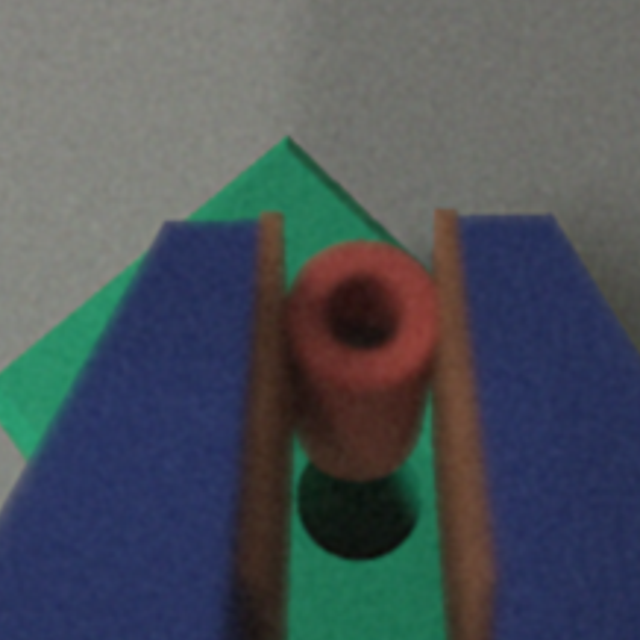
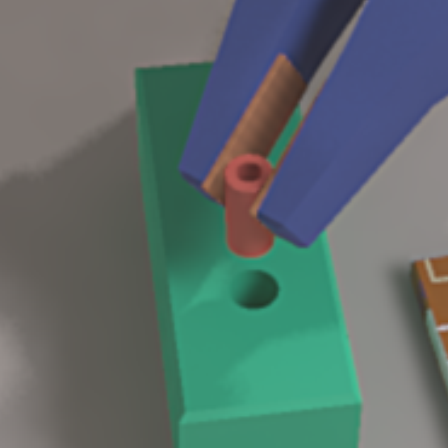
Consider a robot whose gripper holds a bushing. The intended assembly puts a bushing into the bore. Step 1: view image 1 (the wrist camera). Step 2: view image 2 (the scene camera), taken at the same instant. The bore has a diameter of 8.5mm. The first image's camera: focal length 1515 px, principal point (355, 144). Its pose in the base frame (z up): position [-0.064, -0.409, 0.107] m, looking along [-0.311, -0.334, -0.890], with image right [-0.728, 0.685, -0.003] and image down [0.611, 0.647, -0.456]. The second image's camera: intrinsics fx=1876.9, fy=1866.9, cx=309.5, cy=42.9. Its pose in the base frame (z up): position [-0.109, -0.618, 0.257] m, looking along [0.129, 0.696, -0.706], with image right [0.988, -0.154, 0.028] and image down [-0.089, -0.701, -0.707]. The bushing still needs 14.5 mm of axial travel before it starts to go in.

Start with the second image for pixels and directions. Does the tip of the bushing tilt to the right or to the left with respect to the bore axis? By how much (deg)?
1° right
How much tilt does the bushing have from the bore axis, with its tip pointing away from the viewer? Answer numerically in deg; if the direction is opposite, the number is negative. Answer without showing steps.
0
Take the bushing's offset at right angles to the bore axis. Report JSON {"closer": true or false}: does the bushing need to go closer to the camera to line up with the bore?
{"closer": false}
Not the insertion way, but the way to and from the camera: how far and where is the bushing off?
1 mm too close to the camera
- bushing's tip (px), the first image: (357, 414)
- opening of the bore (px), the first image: (359, 497)
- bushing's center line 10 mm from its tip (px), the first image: (361, 356)
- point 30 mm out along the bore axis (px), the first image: (358, 343)
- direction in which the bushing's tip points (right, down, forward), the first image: [-0.02, 0.46, 0.89]
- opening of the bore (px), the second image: (253, 289)
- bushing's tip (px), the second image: (250, 239)
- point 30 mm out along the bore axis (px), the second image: (255, 171)
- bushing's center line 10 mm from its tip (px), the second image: (249, 198)
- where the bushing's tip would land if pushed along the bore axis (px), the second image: (249, 294)
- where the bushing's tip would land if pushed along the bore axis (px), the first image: (358, 479)
